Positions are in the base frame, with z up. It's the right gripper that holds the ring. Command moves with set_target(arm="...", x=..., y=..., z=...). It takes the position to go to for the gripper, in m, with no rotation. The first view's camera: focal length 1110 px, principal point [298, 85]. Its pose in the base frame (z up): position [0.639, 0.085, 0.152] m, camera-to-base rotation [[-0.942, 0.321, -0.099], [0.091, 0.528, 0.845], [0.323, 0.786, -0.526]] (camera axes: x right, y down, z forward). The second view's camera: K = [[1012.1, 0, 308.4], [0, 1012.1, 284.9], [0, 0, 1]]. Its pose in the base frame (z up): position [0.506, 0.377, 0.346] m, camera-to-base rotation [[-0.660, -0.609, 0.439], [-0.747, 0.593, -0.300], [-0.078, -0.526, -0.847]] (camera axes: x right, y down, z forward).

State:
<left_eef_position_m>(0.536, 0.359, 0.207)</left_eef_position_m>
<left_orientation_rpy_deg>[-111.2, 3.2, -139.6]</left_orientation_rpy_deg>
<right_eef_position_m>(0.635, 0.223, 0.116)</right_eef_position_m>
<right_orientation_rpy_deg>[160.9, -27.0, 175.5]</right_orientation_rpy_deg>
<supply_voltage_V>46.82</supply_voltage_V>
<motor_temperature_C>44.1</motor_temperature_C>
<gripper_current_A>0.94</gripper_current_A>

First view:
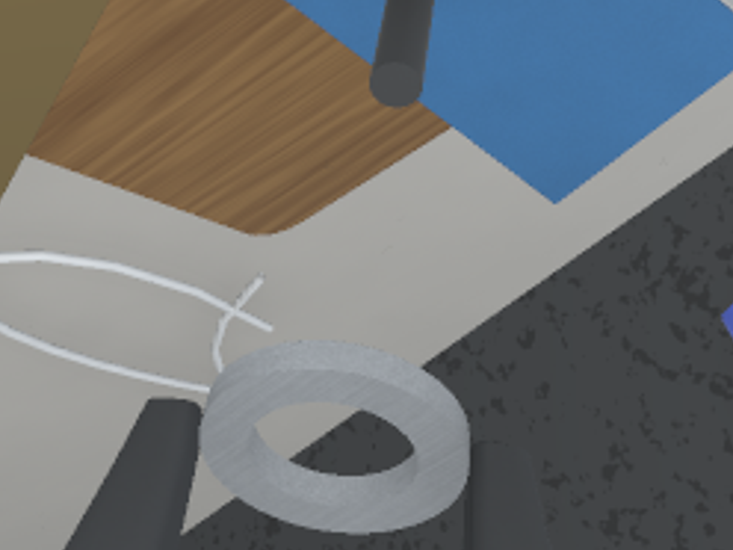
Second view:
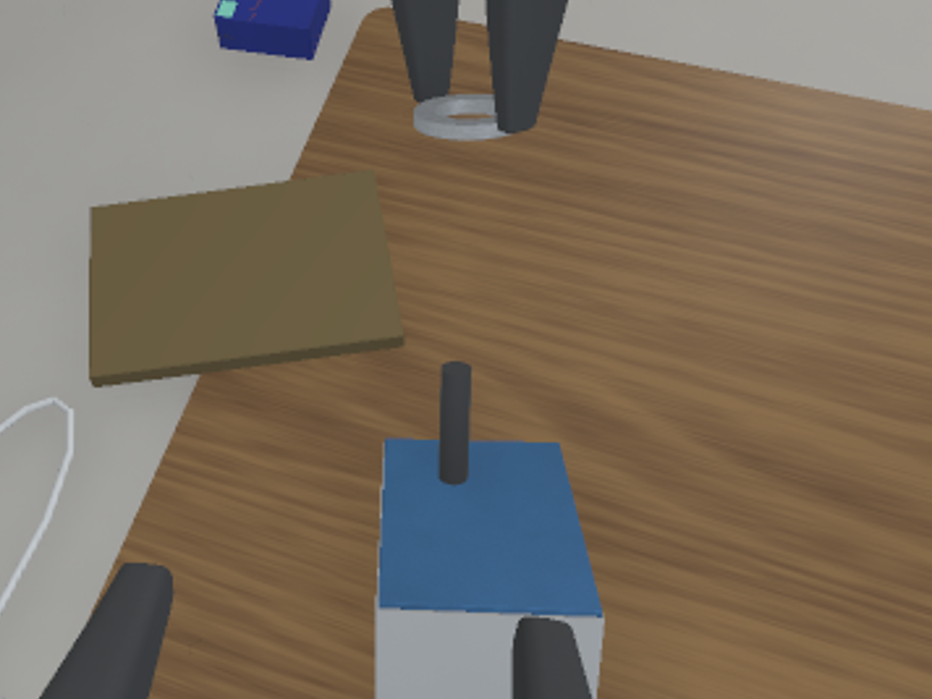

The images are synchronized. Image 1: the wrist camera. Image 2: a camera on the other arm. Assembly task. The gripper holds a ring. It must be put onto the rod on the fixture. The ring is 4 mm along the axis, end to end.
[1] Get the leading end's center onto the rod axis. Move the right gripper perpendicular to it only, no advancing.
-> set_target(arm="right", x=0.636, y=0.225, z=0.117)
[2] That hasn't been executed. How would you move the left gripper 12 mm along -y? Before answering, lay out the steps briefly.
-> Now at (0.536, 0.359, 0.207)
Move by (0.000, -0.012, 0.000)
x: 0.536 + 0.000 = 0.536
y: 0.359 - 0.012 = 0.347
z: 0.207 + 0.000 = 0.207
Final answer: set_target(arm="left", x=0.536, y=0.347, z=0.207)
